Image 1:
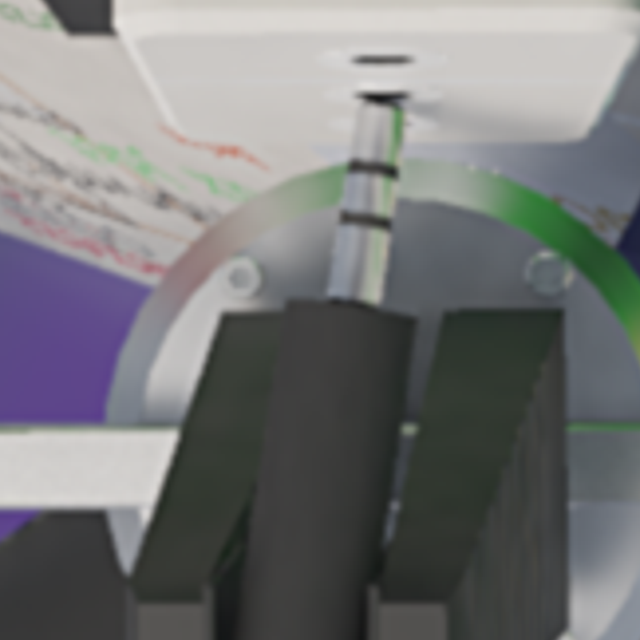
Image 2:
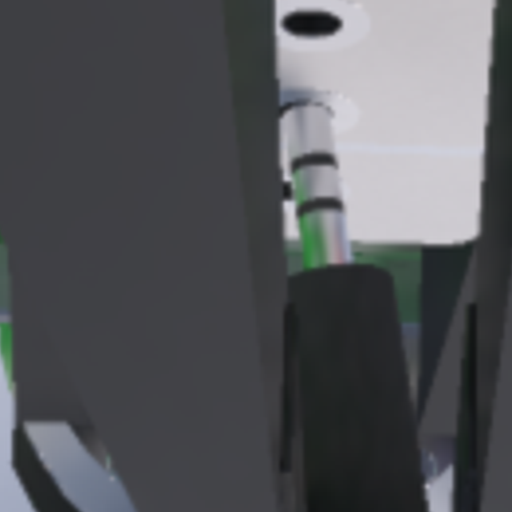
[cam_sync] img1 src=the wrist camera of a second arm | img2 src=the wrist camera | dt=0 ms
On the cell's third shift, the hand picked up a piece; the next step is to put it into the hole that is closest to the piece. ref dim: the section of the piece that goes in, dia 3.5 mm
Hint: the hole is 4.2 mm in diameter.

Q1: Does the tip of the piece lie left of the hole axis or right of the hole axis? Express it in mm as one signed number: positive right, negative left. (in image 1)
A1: 0
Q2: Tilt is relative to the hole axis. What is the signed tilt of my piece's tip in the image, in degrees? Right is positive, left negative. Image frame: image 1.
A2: 9°
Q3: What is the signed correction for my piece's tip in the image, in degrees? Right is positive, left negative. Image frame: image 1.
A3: -9°
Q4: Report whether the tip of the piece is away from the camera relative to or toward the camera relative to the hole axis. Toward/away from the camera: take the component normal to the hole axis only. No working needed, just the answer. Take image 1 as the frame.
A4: Away
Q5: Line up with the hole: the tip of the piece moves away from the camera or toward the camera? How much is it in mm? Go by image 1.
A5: Toward, 1 mm
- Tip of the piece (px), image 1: (383, 102)
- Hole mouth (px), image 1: (383, 94)
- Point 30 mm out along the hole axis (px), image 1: (385, 551)
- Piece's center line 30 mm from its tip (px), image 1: (315, 551)
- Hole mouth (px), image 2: (304, 113)
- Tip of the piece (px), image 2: (305, 109)
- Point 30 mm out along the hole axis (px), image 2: (296, 507)
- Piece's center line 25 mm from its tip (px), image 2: (353, 434)
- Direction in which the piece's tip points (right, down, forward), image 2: [-0.14, -0.96, 0.24]
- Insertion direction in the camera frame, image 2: [0.02, -0.97, 0.23]
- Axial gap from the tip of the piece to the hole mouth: 0 mm
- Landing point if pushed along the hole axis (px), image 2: (305, 105)
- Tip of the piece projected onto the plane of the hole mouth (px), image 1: (383, 97)
